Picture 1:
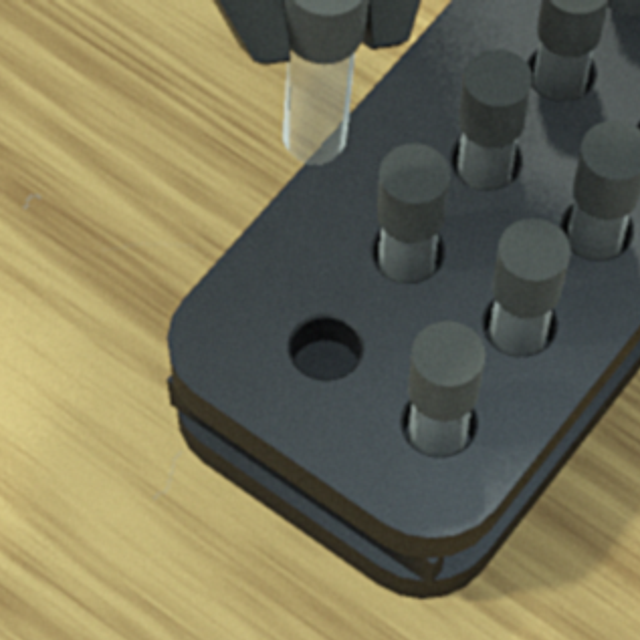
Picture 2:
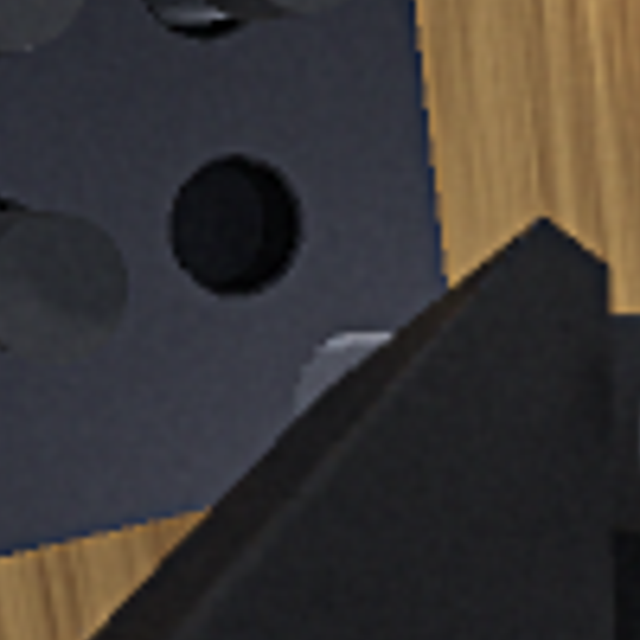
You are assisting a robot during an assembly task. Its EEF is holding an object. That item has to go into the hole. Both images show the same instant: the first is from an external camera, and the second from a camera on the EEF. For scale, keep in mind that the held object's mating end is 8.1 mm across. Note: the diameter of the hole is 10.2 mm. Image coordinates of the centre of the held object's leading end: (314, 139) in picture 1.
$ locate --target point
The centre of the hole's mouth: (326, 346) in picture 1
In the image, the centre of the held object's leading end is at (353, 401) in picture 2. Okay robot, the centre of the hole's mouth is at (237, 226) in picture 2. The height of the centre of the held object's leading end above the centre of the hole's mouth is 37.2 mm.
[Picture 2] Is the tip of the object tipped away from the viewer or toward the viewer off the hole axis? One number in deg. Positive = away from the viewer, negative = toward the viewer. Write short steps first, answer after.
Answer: If it were straight, the object would be seen about 24° from end-on
It's seen about 25° from end-on
Its rear end leans 25 - 24 = 1° away from the viewer, so its tip points toward the viewer
=> -1
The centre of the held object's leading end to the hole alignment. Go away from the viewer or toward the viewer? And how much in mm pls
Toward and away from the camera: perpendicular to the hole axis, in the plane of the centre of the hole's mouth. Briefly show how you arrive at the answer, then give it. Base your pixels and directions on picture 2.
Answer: Picture 2: tip at (353, 401), hole at (237, 226)
Picture 1: tip at (314, 139), hole at (326, 346)
Let g be the gap along the axis, d the offset away from picture 2's camera, and s the offset downward in picture 2
s ≈ 9.9 mm
In picture 2 it looks 7.8 mm out along the axis: 0.34 g + 0.94 d - 0.09 s = 7.8
In picture 1 it looks 26.8 mm out along the axis: 0.47 g - 0.49 d + 0.74 s = 26.8
Solving: g = 37.1 mm, d = -4.2 mm
=> 4.2 mm away
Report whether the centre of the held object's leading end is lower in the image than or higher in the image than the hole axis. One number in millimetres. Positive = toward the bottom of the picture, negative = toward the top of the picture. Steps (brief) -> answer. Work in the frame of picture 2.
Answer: Tip at (353, 401), hole at (237, 226)
Gap along the axis ≈ 37.2 mm
Pushed straight in, it lands at (161, 343)
Its miss has a component of 129.3 px toward the bottom of the picture
Scale that way ≈ 13.1 px/mm
Offset = 129.3 / 13.1 = 9.9 mm
=> 9.9
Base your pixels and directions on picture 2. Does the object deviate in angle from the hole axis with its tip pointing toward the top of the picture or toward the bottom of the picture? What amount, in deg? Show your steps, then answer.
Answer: Tip at (353, 401)
20 mm back along its center line: (527, 414)
If it were straight, that would be at (515, 450)
The difference has a component of 37.2 px toward the top of the picture
At about 20.41 px/mm, that's 37.2 / 20.41 = 1.8 mm
Its rear end leans asin(1.8 / 20) = 5° that way, so its tip points toward the bottom of the picture
=> 5 degrees down
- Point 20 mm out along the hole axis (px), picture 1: (327, 277)
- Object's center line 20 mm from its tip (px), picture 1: (320, 58)
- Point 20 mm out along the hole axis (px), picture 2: (338, 236)
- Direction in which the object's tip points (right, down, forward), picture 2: [-0.53, -0.08, 0.85]
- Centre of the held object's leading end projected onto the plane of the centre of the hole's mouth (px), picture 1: (313, 282)
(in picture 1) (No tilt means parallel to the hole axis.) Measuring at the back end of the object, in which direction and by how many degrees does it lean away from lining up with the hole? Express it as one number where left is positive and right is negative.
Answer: -2°
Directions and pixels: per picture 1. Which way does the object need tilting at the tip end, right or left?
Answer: Right
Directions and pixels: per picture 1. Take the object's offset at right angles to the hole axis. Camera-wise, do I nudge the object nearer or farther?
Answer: nearer
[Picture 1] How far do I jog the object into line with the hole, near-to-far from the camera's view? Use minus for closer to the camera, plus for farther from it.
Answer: -10.6 mm
